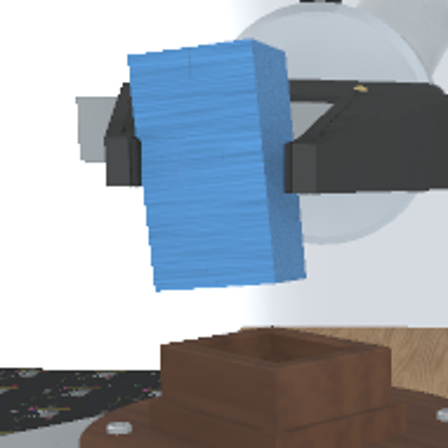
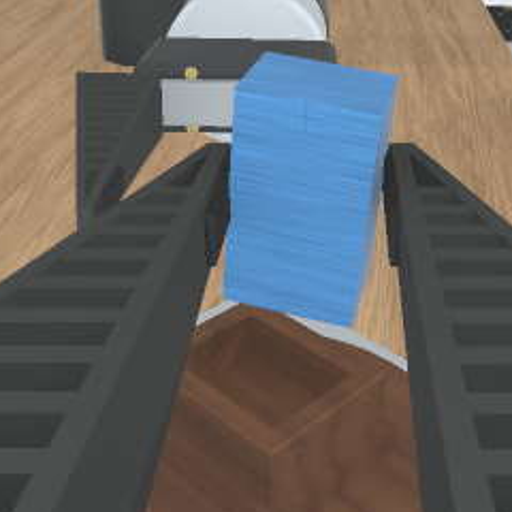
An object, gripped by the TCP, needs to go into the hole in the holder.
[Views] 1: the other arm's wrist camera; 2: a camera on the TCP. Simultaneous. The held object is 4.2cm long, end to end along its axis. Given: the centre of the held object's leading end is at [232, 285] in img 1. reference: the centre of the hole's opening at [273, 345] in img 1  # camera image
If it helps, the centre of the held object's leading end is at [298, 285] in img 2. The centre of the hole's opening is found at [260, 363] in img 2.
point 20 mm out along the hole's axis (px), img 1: [270, 242]
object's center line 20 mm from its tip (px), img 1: [220, 176]
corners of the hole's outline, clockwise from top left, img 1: [191, 343], [270, 330], [358, 347], [278, 362]
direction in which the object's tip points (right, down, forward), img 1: [0.08, 0.98, 0.18]
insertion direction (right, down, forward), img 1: [0.00, 0.96, 0.28]
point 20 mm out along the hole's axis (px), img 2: [260, 269]
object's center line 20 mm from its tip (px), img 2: [308, 194]
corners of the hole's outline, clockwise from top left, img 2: [171, 355], [251, 311], [351, 371], [271, 426]
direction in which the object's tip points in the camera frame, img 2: [-0.11, 0.89, 0.45]
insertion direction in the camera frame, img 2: [-0.03, 0.93, 0.37]
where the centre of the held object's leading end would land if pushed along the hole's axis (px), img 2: [297, 342]
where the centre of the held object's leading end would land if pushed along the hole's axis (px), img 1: [235, 351]

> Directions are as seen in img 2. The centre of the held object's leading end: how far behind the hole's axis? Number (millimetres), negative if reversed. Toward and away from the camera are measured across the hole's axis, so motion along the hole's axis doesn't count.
+6.2

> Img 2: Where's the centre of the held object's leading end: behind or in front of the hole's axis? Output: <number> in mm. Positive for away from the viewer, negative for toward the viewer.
+6.2

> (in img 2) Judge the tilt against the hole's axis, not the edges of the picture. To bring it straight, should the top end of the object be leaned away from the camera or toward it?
Lean it 5 degrees away from the camera.

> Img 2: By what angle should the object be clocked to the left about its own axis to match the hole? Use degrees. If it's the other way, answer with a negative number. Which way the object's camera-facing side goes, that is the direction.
+30

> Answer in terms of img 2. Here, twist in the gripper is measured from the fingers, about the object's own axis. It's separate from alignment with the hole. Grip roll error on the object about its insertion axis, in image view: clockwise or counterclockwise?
clockwise

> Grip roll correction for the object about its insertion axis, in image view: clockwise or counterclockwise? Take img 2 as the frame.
counterclockwise

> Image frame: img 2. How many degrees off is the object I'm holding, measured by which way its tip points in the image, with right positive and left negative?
-4°

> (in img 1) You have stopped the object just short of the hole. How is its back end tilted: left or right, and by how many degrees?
Left, 3°

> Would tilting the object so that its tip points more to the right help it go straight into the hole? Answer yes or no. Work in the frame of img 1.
no
